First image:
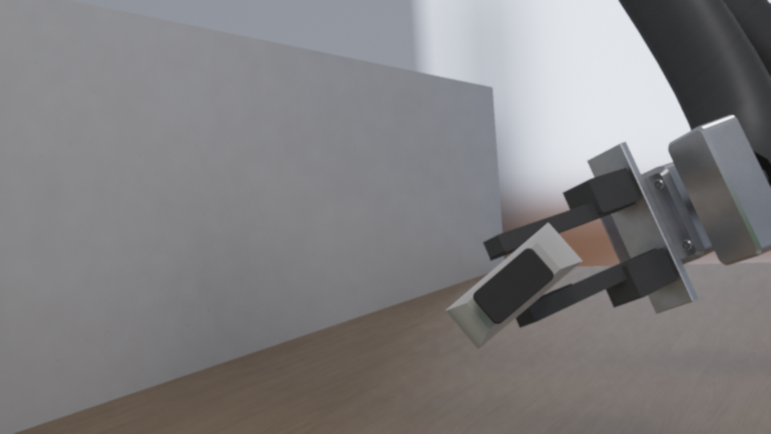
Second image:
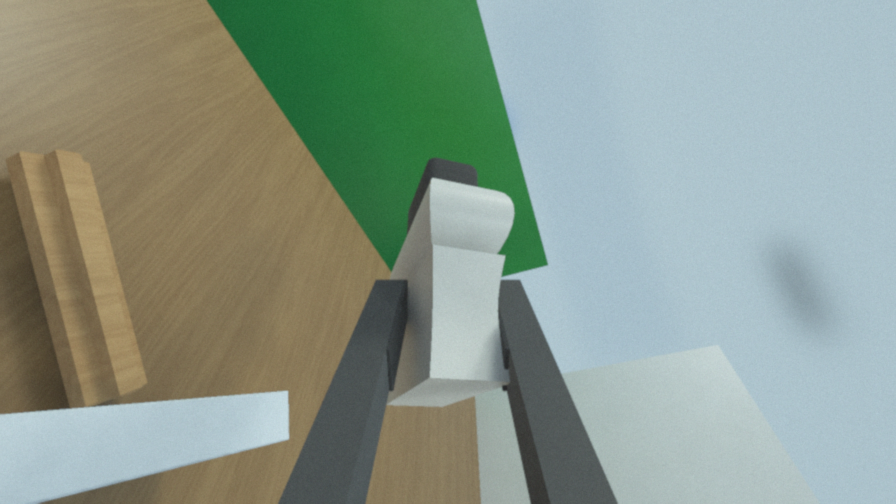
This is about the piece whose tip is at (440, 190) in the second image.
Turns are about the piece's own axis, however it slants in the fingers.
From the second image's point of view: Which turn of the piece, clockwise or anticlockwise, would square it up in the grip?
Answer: Anticlockwise
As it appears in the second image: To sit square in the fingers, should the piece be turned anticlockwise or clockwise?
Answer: Anticlockwise
